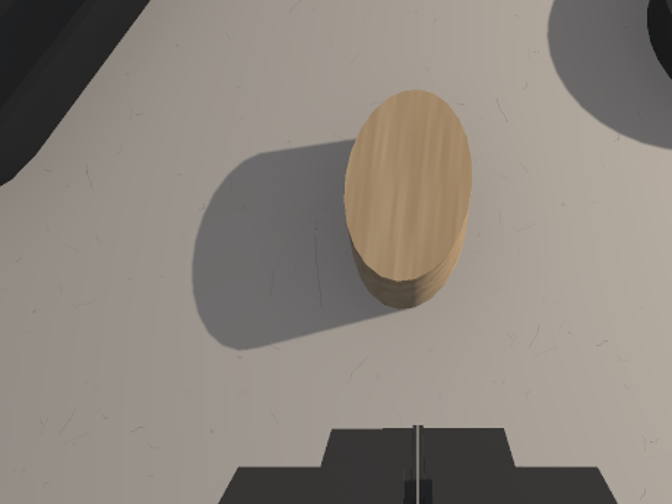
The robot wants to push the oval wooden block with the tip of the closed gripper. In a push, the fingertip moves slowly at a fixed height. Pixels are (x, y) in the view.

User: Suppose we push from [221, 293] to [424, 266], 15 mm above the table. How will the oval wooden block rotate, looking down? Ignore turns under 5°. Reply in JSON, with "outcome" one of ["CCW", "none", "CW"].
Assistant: {"outcome": "CCW"}
